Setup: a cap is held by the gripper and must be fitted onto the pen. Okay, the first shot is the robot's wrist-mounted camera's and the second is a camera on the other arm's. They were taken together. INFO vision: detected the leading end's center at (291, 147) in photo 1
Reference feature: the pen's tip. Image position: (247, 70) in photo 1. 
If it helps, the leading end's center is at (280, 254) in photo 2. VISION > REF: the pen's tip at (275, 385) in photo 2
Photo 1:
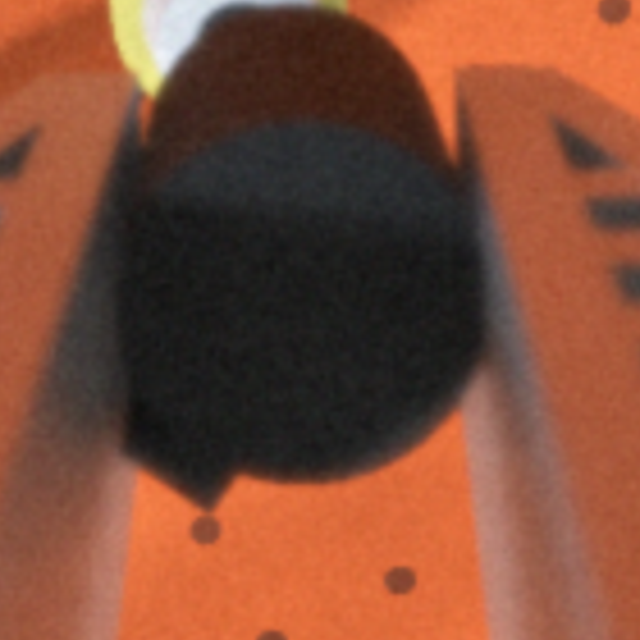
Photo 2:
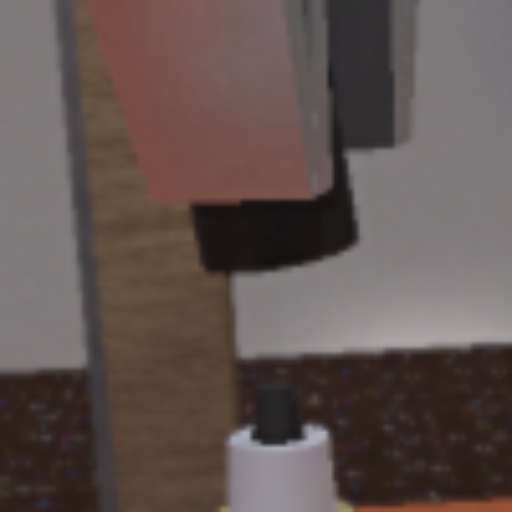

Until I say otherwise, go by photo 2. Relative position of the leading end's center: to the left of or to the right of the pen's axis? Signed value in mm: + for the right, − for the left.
1

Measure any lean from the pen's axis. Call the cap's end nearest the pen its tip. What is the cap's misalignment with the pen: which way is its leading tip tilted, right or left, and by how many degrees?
Right, 7 degrees

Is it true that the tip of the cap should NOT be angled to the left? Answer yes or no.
no

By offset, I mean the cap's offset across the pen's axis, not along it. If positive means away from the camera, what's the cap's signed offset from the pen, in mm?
+1 mm

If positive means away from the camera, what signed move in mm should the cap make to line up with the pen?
-1 mm
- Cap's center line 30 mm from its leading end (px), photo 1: (303, 302)
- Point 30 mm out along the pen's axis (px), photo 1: (299, 255)
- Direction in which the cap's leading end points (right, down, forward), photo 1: [-0.02, -0.24, 0.97]
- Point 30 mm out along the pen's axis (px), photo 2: (256, 55)
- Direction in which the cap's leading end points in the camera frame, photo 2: [0.18, 0.93, 0.32]
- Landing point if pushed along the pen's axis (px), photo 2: (287, 382)
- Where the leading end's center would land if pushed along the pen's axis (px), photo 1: (271, 81)

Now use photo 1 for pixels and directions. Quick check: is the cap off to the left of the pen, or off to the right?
It's off to the right.
